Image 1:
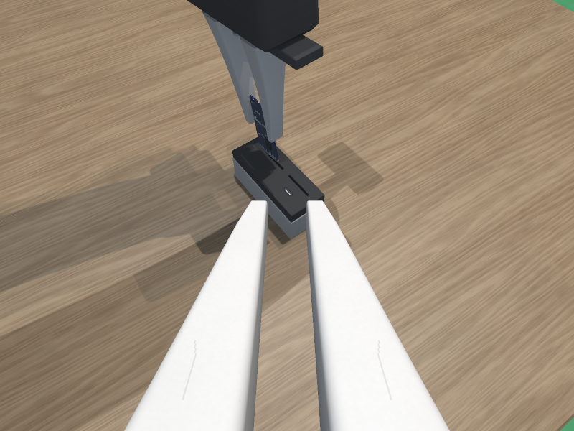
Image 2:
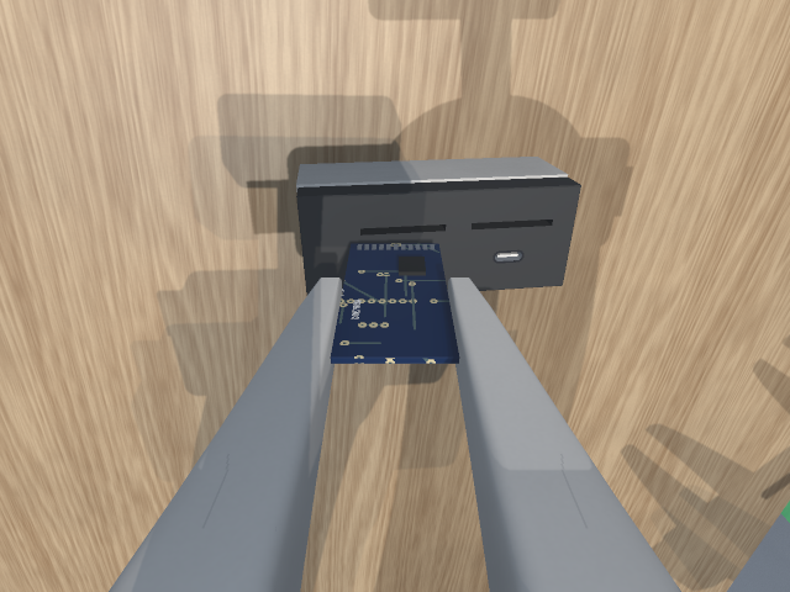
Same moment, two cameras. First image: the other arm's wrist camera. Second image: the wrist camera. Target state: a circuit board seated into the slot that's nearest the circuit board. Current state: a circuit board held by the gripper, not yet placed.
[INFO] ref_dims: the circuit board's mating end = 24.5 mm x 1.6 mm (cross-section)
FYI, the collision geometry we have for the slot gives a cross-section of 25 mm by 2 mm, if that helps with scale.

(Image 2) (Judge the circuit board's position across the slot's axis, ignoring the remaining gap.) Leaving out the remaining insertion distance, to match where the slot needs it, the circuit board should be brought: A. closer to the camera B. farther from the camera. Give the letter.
A
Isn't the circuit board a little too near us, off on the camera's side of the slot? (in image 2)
No
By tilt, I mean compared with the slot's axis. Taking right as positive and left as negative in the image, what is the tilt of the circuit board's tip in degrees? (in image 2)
8°
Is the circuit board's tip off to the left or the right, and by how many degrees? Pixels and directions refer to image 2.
The right, 8°
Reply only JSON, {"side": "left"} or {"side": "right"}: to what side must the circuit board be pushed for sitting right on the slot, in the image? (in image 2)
{"side": "right"}
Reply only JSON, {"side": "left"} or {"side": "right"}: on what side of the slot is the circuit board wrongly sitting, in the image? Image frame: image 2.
{"side": "left"}
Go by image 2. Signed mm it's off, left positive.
3.9 mm
